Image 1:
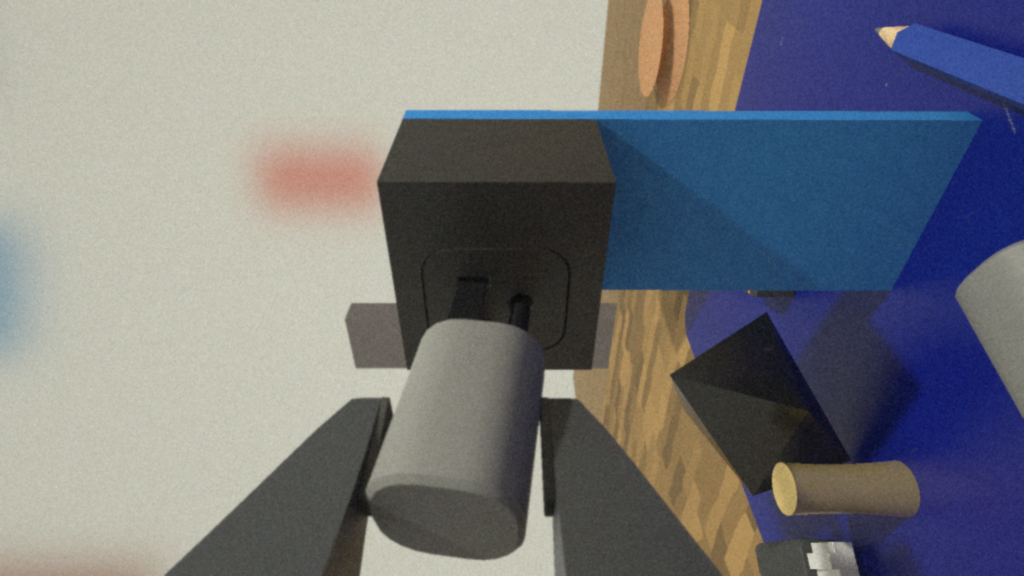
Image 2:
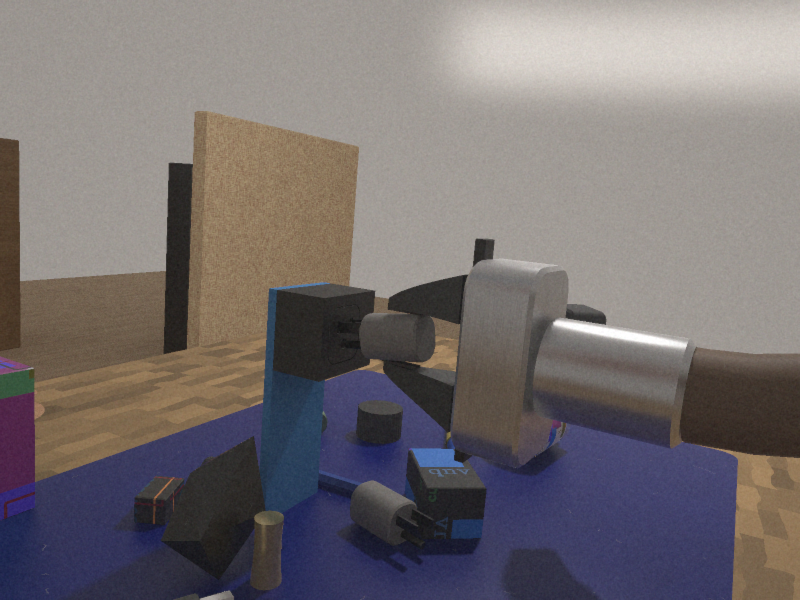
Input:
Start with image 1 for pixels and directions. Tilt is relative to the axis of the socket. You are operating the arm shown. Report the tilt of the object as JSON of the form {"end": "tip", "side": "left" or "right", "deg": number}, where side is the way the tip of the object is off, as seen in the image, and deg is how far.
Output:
{"end": "tip", "side": "right", "deg": 8}
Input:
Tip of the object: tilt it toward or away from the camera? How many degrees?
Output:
Away, 2°
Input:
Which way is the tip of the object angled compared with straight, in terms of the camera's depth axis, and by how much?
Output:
Toward the camera, 2°
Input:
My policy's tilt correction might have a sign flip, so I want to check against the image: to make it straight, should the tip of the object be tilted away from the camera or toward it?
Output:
The tip should be tilted away from the camera.
